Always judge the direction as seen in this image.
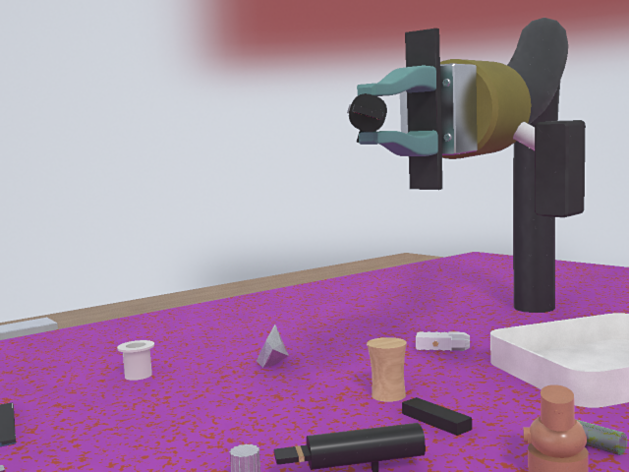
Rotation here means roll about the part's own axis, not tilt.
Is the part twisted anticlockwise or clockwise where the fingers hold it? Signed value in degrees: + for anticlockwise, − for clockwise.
-19.0
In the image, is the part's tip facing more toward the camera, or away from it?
toward
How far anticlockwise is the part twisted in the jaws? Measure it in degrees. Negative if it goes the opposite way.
-19.0
